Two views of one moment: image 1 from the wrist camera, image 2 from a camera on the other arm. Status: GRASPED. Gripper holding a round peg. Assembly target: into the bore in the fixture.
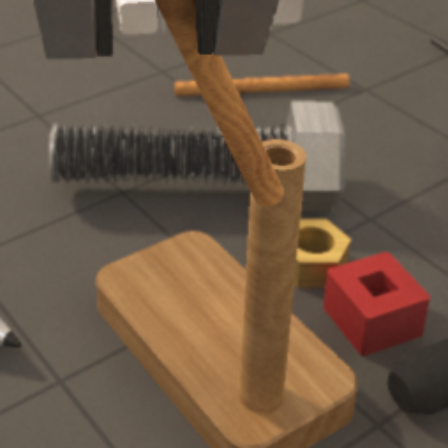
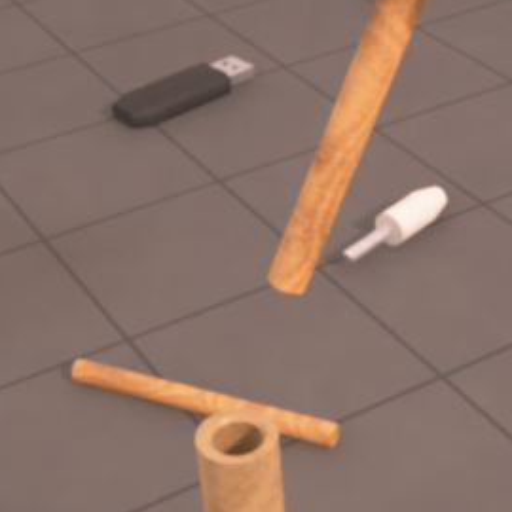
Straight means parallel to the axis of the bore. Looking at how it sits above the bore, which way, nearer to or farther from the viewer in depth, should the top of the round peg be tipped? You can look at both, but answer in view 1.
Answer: Away from the viewer
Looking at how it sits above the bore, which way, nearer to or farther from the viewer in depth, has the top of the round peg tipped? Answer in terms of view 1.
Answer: Toward the viewer
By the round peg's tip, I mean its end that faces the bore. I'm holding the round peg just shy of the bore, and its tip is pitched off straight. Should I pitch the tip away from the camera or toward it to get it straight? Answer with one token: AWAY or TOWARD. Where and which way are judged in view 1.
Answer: TOWARD
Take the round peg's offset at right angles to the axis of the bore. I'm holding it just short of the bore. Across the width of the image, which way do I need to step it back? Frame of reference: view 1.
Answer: To the right.
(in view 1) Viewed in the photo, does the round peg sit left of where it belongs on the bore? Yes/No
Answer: Yes
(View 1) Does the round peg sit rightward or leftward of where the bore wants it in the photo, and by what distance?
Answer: Leftward, 1.3 mm
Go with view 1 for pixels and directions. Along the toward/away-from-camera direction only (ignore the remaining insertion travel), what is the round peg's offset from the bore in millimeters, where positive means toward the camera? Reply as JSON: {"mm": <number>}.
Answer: {"mm": 24.2}
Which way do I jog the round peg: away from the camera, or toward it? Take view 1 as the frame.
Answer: away
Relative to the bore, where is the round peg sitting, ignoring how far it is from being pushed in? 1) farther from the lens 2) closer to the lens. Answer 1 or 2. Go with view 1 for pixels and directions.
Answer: 2
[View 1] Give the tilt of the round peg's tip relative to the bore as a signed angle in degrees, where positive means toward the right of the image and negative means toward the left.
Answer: +20°
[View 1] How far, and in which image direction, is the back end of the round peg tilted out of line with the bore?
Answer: 20° to the left
